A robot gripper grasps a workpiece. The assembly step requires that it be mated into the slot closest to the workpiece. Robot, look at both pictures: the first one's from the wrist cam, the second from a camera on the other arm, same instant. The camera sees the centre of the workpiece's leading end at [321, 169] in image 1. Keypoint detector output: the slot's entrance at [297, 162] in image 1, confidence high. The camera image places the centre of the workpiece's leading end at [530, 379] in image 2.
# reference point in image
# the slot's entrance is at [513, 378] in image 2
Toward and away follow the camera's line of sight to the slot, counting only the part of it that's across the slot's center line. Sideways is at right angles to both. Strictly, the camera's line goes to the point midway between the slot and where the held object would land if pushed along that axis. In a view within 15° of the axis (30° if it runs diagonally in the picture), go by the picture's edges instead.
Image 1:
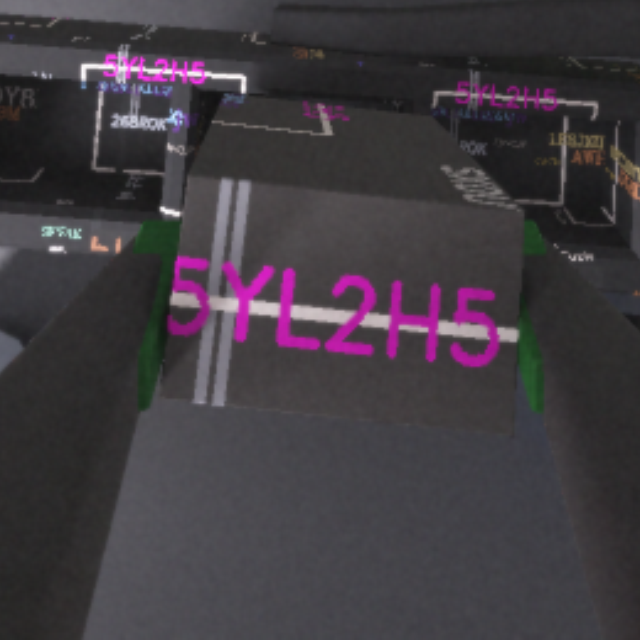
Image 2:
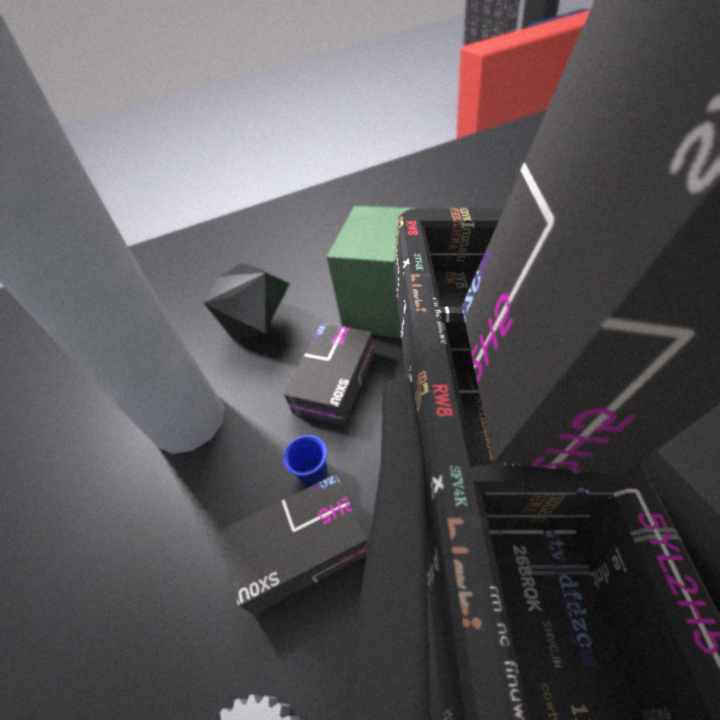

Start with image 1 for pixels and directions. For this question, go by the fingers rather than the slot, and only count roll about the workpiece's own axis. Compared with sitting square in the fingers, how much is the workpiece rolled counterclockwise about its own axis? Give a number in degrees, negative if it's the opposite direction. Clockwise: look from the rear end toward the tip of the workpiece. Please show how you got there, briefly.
Across its tip, its midline runs from [216, 157] to [426, 181]
Square in the fingers, that would run from [215, 170] to [426, 168]
So it's rolled about 6° clockwise
So: -6
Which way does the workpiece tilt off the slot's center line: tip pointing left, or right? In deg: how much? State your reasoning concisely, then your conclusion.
Tip at [321, 169]
50 mm back along its center line: [333, 230]
If it were straight, that would be at [325, 271]
The difference has a component of 8.1 px right
At about 5.54 px/mm, that's 8.1 / 5.54 = 1.5 mm
Its rear end leans asin(1.5 / 50) = 2° that way, so its tip points left
So: left, 2°
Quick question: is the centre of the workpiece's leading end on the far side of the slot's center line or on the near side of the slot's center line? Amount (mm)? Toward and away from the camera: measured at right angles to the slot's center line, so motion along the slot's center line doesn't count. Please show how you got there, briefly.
Image 1: tip at [321, 169], slot at [297, 162]
Image 2: tip at [530, 379], slot at [513, 378]
Let g be the gap along the axis, d the offset away from image 1's camera, and s the offset to the right in image 1
s ≈ 5.8 mm
In image 1 it looks 1.3 mm out along the axis: 0.33 g + 0.94 d - 0.04 s = 1.3
In image 2 it looks 1.3 mm out along the axis: 0.7 g - 0.4 d - 0.59 s = 1.3
Solving: g = 6.4 mm, d = -0.6 mm
So: near side, 0.6 mm
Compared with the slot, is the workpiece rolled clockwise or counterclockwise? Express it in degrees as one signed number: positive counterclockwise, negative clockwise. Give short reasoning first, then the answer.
Across its tip, its midline runs from [216, 157] to [426, 181]
Matched to the slot, that would run from [216, 162] to [426, 176]
So it's rolled about 2° clockwise
So: -2
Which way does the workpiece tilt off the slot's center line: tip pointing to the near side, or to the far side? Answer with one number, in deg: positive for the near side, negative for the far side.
-8
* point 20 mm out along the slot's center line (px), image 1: [296, 194]
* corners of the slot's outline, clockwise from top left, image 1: [199, 91], [405, 107], [397, 234], [188, 218]
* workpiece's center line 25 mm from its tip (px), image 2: [584, 304]
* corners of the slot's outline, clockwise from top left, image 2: [445, 317], [540, 317], [604, 461], [477, 461]
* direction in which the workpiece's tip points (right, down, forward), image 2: [-0.14, 0.65, 0.74]
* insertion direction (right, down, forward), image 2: [0.00, 0.67, 0.74]
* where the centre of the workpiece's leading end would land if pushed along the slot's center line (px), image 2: [522, 395]
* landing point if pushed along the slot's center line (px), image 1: [321, 159]
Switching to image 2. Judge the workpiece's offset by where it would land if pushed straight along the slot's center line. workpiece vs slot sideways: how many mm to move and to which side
3.9 mm, left
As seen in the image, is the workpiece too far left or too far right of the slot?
Too far right
